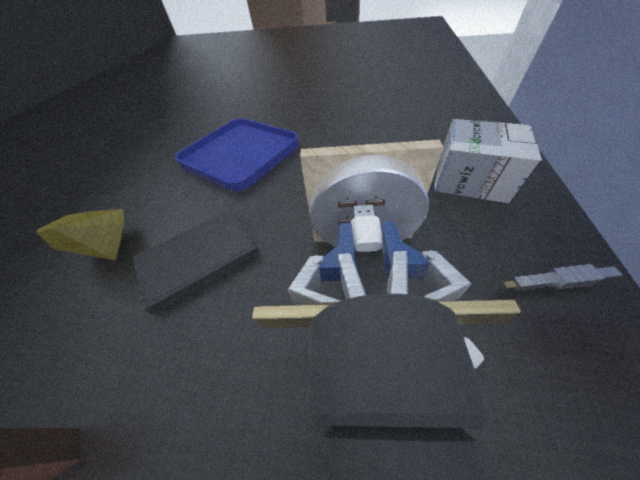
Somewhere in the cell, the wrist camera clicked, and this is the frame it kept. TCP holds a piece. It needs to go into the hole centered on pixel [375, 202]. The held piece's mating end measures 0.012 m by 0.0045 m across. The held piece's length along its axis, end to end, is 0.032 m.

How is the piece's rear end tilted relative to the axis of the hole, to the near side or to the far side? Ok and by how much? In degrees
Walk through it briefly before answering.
Tip at (363, 207)
30 mm back along its center line: (368, 244)
If it were straight, that would be at (368, 244)
The difference has a component of 0.2 px to the far side
At about 1.04 px/mm, that's 0.2 / 1.04 = 0.2 mm
Its rear end leans asin(0.2 / 30) = 0° that way
So: 0°

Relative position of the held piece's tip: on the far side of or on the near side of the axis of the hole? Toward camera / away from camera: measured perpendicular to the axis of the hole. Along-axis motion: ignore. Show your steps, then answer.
Tip at (363, 207), hole at (375, 202)
Gap along the axis ≈ 7.1 mm
Pushed straight in, it lands at (361, 200)
Its miss has a component of 5.1 px to the near side
Scale that way ≈ 1.08 px/mm
Offset = 5.1 / 1.08 = 4.7 mm
So: near side

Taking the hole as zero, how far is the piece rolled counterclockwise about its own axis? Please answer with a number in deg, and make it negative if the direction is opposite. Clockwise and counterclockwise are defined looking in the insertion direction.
1

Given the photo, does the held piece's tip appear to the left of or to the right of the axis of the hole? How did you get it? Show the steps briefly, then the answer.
Tip at (363, 207), hole at (375, 202)
Gap along the axis ≈ 7.1 mm
Pushed straight in, it lands at (361, 200)
Its miss has a component of 12.6 px left
Scale that way ≈ 1.52 px/mm
Offset = 12.6 / 1.52 = 8.3 mm
So: left
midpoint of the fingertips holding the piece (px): (366, 230)
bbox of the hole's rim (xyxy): [365, 199, 384, 205]
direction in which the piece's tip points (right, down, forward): [0.01, -0.79, 0.61]
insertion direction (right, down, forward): [0.01, -0.79, 0.62]
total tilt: 0°
